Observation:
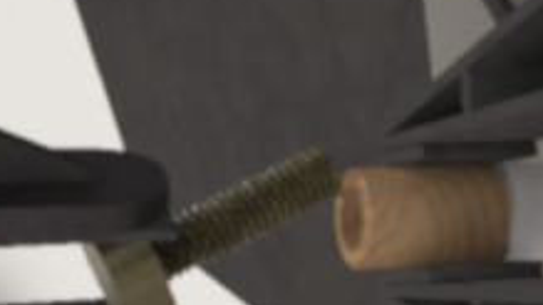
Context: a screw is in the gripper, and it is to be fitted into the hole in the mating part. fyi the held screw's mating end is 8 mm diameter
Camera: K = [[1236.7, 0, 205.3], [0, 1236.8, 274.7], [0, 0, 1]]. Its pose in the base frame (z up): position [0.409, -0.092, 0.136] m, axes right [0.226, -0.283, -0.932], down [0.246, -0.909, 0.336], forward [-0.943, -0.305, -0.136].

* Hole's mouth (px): (351, 218)
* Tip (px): (330, 171)
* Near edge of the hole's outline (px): (362, 219)
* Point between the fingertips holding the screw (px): (161, 269)
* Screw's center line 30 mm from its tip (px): (131, 268)
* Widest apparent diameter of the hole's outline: 67 px
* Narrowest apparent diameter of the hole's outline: 23 px
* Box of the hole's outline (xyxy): [339, 185, 362, 252]
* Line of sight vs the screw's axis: 73°
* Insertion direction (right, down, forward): [0.97, -0.05, 0.22]
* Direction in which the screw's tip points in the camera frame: [0.88, -0.44, 0.18]
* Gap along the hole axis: 3.6 mm
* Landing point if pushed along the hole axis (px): (355, 170)
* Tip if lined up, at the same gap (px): (326, 219)
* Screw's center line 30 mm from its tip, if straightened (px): (109, 178)

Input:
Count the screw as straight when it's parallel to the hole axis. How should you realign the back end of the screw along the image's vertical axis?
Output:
Tilt it up

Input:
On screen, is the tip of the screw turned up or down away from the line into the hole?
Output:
up

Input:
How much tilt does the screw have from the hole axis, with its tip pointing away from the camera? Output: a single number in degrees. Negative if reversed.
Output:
0

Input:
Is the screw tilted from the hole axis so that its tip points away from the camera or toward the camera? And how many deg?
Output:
0°

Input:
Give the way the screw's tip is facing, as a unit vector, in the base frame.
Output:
[-0.08, 0.09, -0.99]

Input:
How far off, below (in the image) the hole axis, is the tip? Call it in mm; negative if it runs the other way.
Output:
-6.6

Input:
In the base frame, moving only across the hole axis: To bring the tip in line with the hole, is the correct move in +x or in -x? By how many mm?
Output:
-x, 1.0 mm

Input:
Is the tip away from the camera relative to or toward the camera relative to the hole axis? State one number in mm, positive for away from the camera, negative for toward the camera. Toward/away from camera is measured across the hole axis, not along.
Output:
-2.4

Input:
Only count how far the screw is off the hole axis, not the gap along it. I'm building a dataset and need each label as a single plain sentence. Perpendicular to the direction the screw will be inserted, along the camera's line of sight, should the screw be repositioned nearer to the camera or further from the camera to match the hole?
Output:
It should be repositioned further from the camera.

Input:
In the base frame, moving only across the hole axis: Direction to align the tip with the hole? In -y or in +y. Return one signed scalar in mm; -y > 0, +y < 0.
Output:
6.6

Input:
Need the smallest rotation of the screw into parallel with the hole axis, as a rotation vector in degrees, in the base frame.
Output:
[-23, -4, 1]
